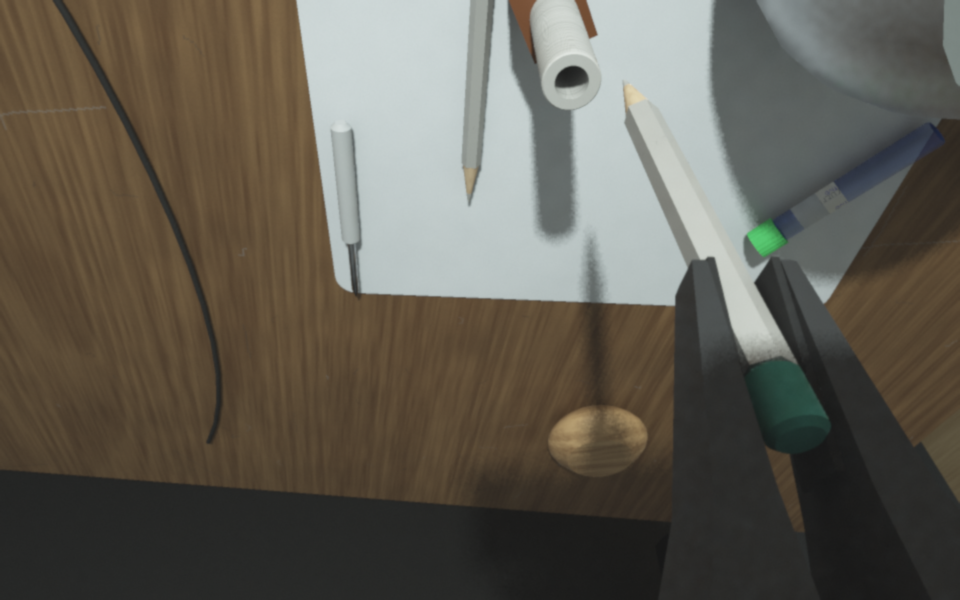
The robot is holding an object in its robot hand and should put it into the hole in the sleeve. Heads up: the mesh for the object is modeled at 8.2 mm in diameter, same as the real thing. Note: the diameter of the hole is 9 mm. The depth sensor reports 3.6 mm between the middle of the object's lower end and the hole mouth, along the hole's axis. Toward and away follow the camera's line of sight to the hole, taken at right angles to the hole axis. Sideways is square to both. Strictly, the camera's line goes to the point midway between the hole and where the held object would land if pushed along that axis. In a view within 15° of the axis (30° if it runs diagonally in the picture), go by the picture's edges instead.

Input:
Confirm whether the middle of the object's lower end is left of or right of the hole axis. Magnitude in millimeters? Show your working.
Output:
Leading end at (624, 80), hole at (571, 82)
Gap along the axis ≈ 3.6 mm
Pushed straight in, it lands at (621, 74)
Its miss has a component of 49.9 px right
Scale that way ≈ 4.02 px/mm
Offset = 49.9 / 4.02 = 12.4 mm
So: right, 12.4 mm
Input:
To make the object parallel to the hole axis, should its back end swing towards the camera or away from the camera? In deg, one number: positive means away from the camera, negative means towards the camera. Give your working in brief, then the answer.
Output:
Leading end at (624, 80)
50 mm back along its center line: (677, 189)
If it were straight, that would be at (669, 188)
The difference has a component of 3.3 px away from the camera
At about 4.13 px/mm, that's 3.3 / 4.13 = 0.8 mm
Its back end leans asin(0.8 / 50) = 1° that way, so its leading end points towards the camera
So: -1
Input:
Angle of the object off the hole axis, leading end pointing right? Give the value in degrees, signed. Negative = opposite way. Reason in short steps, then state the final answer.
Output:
Leading end at (624, 80)
50 mm back along its center line: (677, 189)
If it were straight, that would be at (669, 188)
The difference has a component of 7.5 px right
At about 5.42 px/mm, that's 7.5 / 5.42 = 1.4 mm
Its back end leans asin(1.4 / 50) = 2° that way, so its leading end points left
So: -2
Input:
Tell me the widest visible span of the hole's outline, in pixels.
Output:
36 px
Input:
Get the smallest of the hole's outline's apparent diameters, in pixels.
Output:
32 px
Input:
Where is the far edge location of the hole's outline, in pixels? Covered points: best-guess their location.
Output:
(577, 97)
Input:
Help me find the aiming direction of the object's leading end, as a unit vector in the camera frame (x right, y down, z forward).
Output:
[-0.05, -0.69, 0.72]
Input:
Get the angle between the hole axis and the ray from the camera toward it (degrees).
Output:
25 degrees
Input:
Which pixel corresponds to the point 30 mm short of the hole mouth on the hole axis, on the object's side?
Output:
(586, 139)
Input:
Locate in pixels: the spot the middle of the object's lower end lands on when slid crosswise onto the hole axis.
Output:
(573, 88)
